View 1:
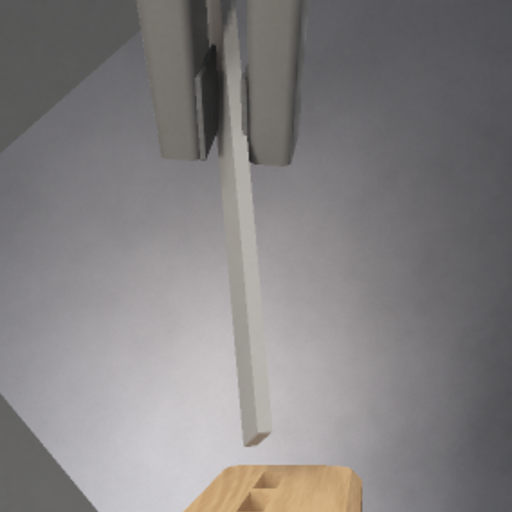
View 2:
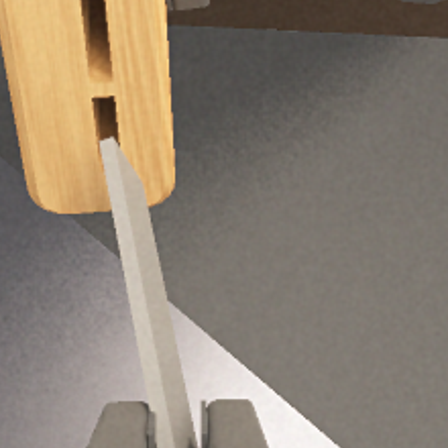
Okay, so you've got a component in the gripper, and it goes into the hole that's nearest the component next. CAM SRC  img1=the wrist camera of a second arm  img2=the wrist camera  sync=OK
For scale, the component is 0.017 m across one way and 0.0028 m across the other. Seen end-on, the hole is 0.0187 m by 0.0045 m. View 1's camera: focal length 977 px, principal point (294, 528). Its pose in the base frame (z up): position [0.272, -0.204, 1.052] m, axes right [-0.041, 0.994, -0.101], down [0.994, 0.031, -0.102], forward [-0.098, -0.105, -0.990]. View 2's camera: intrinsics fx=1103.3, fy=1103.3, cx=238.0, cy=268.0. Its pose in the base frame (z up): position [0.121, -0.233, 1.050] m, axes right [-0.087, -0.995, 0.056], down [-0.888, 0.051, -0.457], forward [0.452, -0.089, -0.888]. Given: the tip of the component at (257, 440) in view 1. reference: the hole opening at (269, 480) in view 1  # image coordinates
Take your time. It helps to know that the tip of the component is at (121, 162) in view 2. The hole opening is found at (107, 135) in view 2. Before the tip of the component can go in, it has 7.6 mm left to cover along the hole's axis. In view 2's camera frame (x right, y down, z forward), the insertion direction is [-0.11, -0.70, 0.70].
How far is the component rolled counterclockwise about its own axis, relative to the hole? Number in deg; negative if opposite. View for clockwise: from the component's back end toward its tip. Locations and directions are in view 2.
17
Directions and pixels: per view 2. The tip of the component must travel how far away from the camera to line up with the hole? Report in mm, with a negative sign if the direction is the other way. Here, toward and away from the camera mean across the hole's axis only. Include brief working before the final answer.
View 2: tip at (121, 162), hole at (107, 135)
View 1: tip at (257, 440), hole at (269, 480)
Let g be the gap along the axis, d the offset away from view 2's camera, and s the offset to the right in view 2
s ≈ 2.5 mm
In view 2 it looks 5.3 mm out along the axis: 0.61 g + 0.79 d - 0.01 s = 5.3
In view 1 it looks 7.7 mm out along the axis: 0.99 g + 0.16 d + 0.02 s = 7.7
Solving: g = 7.6 mm, d = 0.9 mm
=> -0.9
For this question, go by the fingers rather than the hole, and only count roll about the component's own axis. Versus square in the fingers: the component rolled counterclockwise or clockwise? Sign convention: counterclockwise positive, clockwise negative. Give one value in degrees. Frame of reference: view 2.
16
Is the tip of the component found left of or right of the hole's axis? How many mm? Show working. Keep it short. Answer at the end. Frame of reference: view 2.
Tip at (121, 162), hole at (107, 135)
Gap along the axis ≈ 7.6 mm
Pushed straight in, it lands at (120, 138)
Its miss has a component of 12.7 px right
Scale that way ≈ 5.08 px/mm
Offset = 12.7 / 5.08 = 2.5 mm
=> 2.5 mm right
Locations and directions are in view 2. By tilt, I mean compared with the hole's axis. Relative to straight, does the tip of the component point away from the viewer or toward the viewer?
toward
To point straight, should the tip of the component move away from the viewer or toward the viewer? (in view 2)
away
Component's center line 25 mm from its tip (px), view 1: (246, 311)
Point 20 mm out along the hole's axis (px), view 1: (269, 374)
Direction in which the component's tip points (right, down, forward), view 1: [0.09, 0.99, -0.05]
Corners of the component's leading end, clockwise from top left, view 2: (98, 141), (112, 136), (142, 182), (129, 186)
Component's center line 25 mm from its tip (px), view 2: (143, 271)
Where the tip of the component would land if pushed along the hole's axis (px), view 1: (257, 479)
